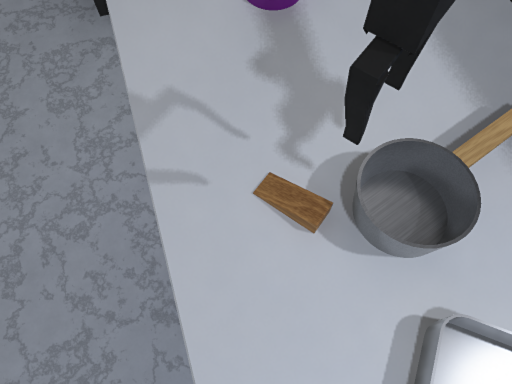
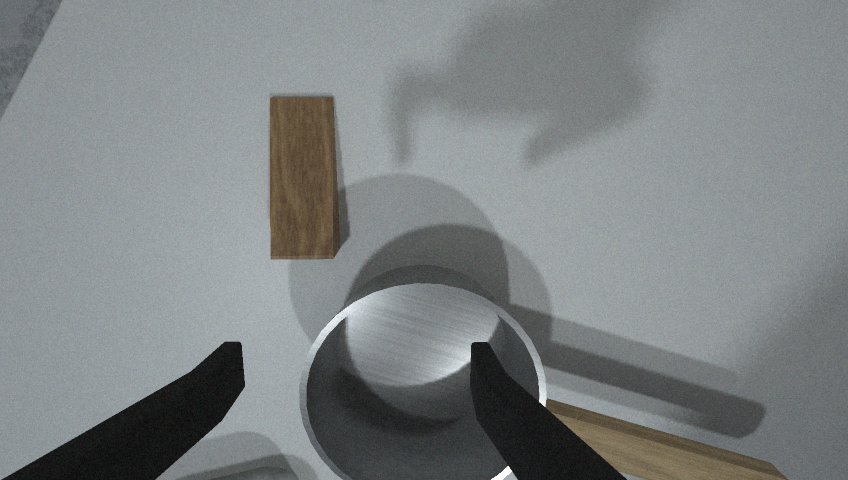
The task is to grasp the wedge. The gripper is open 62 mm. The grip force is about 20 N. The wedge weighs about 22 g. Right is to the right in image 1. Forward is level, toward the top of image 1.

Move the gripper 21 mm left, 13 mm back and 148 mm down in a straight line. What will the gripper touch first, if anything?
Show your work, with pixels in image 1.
Path of the gripper's tip: (372, 110) to (322, 200)
Height above the table: 151 mm to 3 mm
After 131 mm, a finger hits the wedge at (316, 216).
Answer: The wedge
